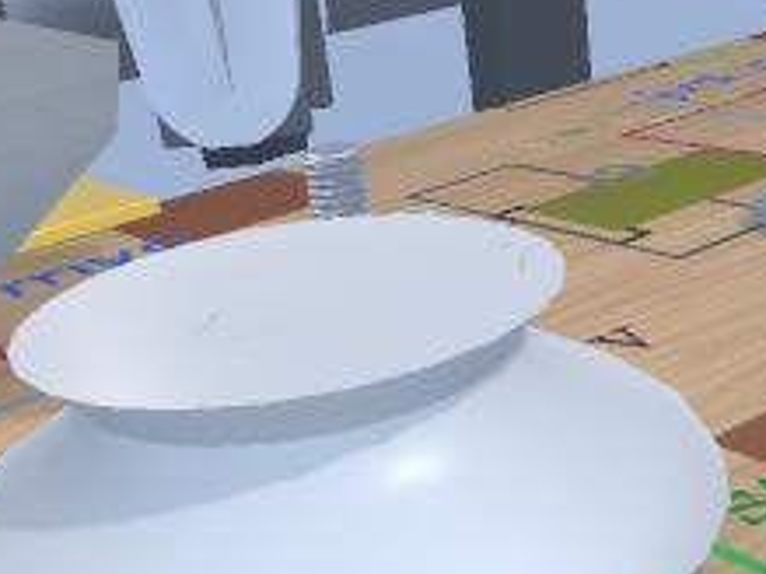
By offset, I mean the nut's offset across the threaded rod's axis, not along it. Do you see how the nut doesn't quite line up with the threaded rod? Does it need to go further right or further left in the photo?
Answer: It needs to go further right.
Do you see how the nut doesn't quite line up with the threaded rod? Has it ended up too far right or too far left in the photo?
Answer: It's ended up too far left.
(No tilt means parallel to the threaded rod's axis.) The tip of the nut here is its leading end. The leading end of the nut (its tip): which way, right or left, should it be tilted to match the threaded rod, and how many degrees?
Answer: Left, 3.7°
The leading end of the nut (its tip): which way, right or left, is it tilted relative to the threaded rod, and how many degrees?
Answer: Right, 3.7°
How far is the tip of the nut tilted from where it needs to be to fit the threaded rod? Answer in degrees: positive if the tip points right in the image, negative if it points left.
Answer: +3.7°
